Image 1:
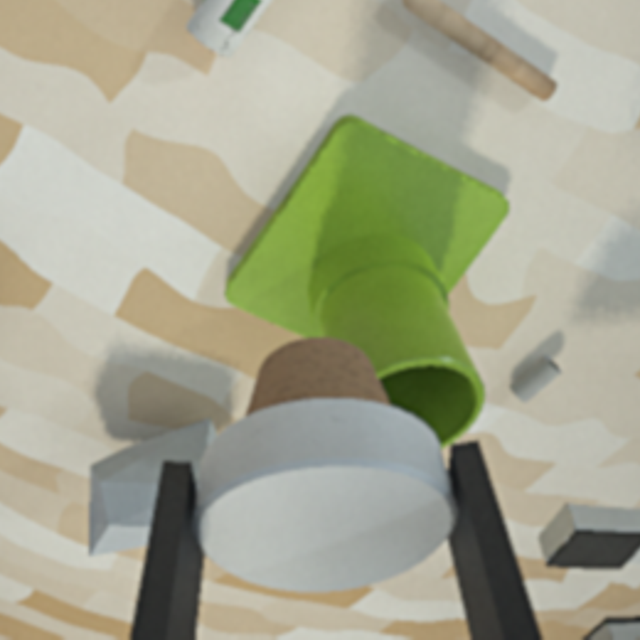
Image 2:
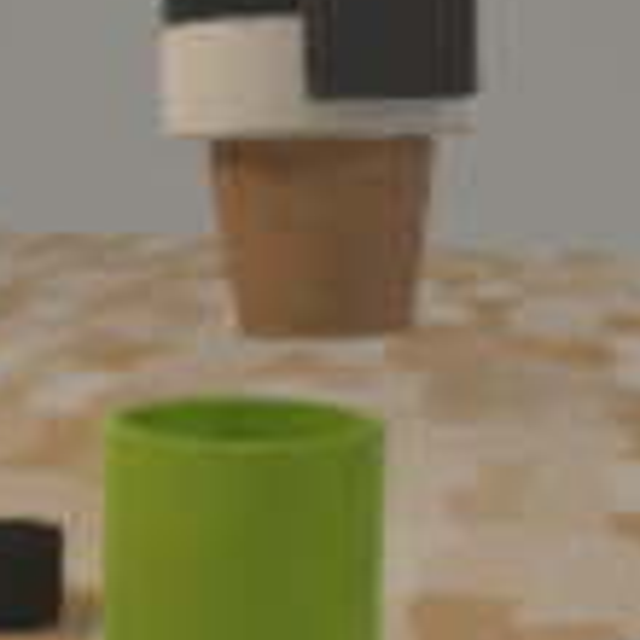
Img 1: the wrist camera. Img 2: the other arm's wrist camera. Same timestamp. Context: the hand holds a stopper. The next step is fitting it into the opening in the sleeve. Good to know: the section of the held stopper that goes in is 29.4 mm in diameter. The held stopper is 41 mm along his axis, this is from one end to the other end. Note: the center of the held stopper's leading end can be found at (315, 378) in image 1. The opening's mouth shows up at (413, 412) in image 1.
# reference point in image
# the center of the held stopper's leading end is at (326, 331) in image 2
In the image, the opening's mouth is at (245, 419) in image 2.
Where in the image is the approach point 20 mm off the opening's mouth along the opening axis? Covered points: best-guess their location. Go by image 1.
(432, 472)

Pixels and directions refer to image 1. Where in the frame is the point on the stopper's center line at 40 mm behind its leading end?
(325, 532)

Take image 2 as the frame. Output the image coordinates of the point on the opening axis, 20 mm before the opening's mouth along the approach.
(248, 253)

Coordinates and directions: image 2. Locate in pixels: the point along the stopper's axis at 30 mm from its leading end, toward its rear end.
(319, 107)

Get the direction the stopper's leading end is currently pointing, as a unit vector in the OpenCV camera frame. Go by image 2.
[0.03, 0.99, 0.11]

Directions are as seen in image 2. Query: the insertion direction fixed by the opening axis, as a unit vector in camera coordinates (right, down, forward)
[-0.02, 0.99, 0.14]

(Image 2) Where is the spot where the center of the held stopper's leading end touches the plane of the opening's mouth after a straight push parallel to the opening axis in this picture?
(325, 383)

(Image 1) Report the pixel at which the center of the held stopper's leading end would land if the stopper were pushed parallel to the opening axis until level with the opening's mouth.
(312, 358)

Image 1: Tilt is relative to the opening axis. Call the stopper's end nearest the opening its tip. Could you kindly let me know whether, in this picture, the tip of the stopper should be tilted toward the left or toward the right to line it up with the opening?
The tip should be tilted toward the left.

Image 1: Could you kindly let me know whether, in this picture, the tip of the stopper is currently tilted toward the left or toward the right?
The tip is tilted toward the right.

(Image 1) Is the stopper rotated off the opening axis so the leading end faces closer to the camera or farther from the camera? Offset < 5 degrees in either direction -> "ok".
ok

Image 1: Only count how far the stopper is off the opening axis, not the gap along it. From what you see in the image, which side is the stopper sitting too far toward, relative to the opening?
The left

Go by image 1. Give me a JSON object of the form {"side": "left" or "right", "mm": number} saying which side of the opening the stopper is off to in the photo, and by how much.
{"side": "left", "mm": 18}

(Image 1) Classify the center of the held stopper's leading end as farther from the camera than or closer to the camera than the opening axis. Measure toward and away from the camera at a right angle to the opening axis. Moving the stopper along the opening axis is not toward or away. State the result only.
closer

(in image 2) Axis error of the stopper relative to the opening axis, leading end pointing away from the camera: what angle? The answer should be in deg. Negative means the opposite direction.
-2
